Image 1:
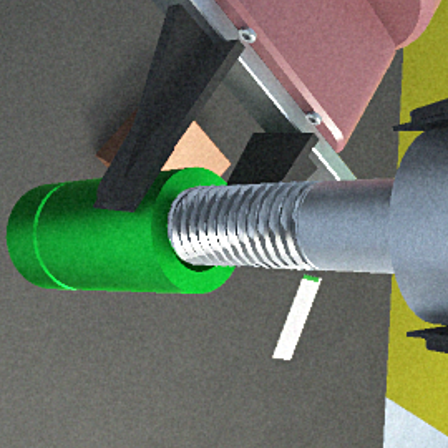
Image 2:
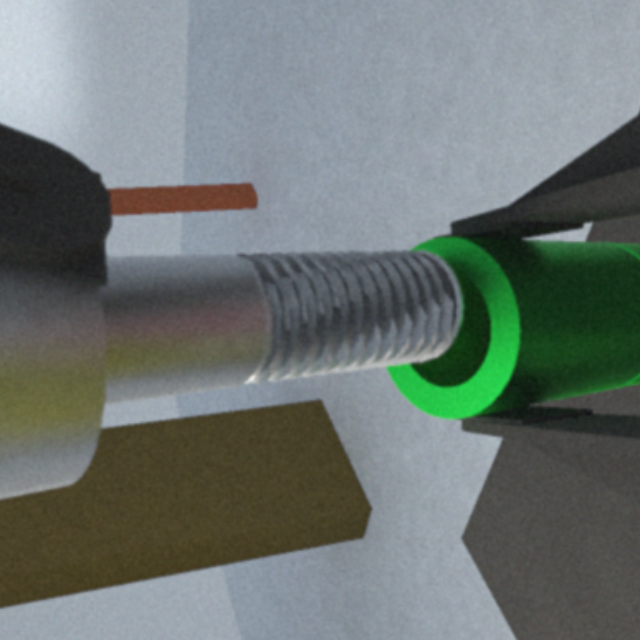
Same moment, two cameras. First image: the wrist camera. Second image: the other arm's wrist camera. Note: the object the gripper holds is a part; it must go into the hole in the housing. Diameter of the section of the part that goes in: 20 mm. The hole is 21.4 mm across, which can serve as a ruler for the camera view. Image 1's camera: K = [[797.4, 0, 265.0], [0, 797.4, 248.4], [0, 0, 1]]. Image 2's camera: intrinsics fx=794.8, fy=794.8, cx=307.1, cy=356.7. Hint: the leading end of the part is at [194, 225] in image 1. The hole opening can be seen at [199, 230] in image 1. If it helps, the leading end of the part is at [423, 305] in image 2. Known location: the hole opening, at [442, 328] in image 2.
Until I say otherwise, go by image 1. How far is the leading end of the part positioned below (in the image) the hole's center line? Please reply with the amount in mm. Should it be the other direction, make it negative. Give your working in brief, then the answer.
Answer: Leading end at [194, 225], hole at [199, 230]
Gap along the axis ≈ 2.8 mm
Pushed straight in, it lands at [186, 225]
Its miss has a component of 5.2 px toward the top of the picture
Scale that way ≈ 3.92 px/mm
Offset = 5.2 / 3.92 = 1.3 mm
So: -1.3
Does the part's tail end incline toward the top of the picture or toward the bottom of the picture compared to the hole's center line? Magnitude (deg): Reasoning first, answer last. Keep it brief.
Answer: Leading end at [194, 225]
50 mm back along its center line: [359, 225]
If it were straight, that would be at [359, 217]
The difference has a component of 8.4 px toward the bottom of the picture
At about 4.77 px/mm, that's 8.4 / 4.77 = 1.8 mm
Its tail end leans asin(1.8 / 50) = 2° that way, so its leading end points toward the top of the picture
So: down, 2°
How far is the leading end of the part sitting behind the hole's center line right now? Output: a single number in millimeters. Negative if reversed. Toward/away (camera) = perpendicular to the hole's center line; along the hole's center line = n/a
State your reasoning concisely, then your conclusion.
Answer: Image 1: leading end at [194, 225], hole at [199, 230]
Image 2: leading end at [423, 305], hole at [442, 328]
Let g be the gap along the axis, d the offset away from image 1's camera, and s the offset downward in image 1
s ≈ -1.3 mm
In image 1 it looks -1.3 mm out along the axis: 0.7 g + 0.72 d = -1.3
In image 2 it looks 3.0 mm out along the axis: 0.65 g - 0.45 d + 0.61 s = 3.0
Solving: g = 2.7 mm, d = -4.5 mm
So: -4.5
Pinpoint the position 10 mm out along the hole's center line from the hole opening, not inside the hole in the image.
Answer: [227, 229]
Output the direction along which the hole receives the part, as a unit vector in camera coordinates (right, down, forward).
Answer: [-0.75, 0.01, 0.66]
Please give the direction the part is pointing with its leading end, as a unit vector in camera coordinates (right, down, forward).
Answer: [-0.75, -0.02, 0.66]
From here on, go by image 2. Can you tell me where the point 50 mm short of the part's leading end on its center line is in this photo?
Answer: [176, 324]
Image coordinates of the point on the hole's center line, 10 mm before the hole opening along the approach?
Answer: [404, 331]
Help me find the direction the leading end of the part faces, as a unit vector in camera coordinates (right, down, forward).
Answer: [0.78, -0.09, 0.62]
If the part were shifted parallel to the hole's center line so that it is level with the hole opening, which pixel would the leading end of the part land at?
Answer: [434, 304]
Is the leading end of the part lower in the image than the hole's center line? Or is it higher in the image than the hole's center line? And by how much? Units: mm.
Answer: higher, 4.4 mm
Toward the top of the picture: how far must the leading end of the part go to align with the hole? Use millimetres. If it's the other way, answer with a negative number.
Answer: -4.4
